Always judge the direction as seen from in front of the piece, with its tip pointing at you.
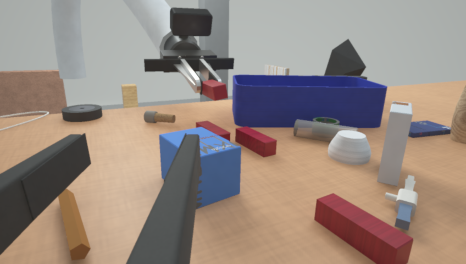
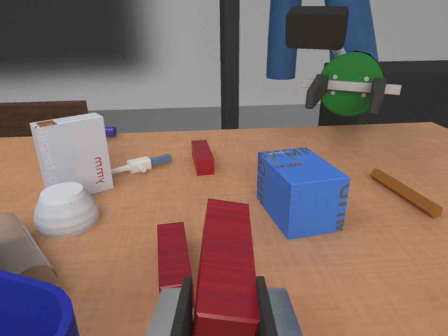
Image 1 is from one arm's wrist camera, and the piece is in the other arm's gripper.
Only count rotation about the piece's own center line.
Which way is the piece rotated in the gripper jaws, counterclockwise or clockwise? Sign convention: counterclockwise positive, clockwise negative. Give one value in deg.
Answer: 9.0

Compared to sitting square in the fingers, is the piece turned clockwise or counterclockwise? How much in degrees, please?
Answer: 9.0 deg counterclockwise

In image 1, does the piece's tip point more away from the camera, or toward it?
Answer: Toward
